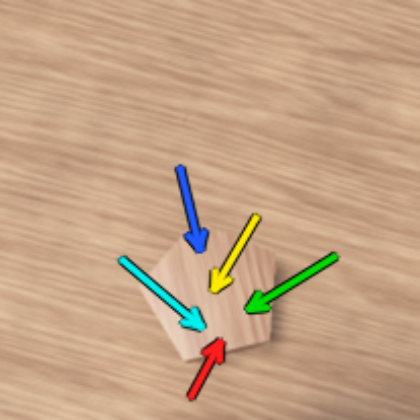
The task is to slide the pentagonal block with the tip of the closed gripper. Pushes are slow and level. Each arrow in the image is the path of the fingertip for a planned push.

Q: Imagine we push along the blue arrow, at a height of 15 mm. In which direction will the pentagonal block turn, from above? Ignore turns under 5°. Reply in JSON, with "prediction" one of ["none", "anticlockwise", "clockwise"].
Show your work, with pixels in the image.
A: The push goes from [180, 168] to [200, 249].
In the image, it goes mostly down.
The center of mass is at [212, 297].
The push's line passes through the center of mass.
Pushing down, through the center of mass, slides it with almost no turn.
Answer: {"prediction": "none"}
